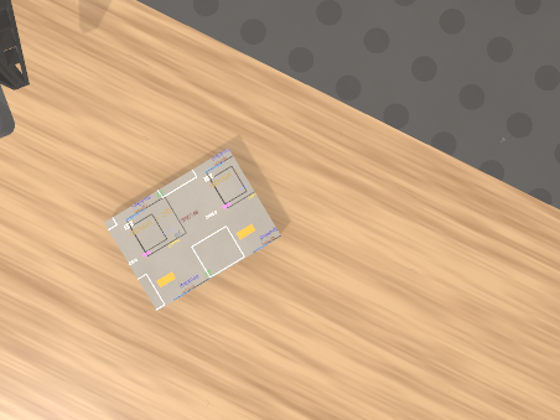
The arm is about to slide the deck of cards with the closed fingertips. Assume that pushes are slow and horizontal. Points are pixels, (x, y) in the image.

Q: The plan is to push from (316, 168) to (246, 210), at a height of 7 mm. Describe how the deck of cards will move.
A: It slides along with almost no turn.
